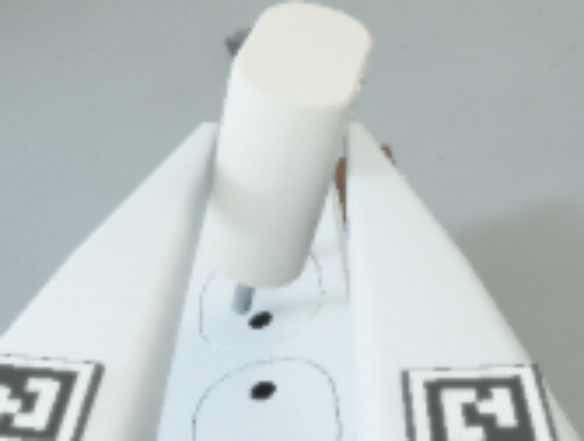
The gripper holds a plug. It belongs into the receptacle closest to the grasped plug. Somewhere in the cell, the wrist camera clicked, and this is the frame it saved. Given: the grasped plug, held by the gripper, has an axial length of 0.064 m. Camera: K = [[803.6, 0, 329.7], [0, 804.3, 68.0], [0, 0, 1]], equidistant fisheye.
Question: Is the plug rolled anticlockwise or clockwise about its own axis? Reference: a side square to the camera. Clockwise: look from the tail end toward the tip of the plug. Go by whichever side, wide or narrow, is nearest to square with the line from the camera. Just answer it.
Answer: clockwise

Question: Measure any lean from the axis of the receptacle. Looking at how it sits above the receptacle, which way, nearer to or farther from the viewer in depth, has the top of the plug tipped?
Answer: Toward the viewer

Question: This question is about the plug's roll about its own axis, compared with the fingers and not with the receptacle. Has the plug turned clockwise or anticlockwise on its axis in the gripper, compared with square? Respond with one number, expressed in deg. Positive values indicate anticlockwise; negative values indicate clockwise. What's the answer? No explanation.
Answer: -11.6

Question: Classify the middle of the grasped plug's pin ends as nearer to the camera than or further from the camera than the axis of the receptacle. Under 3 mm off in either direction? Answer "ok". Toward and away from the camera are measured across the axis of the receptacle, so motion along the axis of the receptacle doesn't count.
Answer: ok

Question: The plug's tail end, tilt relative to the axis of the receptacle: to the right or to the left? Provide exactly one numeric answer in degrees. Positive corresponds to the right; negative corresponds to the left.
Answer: 23.2

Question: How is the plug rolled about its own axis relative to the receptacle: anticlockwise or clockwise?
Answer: clockwise

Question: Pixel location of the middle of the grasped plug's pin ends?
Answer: (251, 280)

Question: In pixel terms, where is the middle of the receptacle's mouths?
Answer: (259, 294)

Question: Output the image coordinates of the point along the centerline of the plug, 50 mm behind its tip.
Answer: (292, 109)

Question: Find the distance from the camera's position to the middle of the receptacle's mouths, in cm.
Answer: 19.0 cm

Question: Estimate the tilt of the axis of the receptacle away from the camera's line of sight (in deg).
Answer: 53.6°

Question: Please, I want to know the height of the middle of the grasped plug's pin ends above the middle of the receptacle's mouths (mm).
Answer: 3 mm

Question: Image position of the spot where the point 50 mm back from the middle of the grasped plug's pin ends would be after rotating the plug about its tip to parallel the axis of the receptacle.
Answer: (178, 93)

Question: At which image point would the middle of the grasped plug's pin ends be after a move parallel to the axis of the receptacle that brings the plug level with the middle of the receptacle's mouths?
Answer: (255, 290)
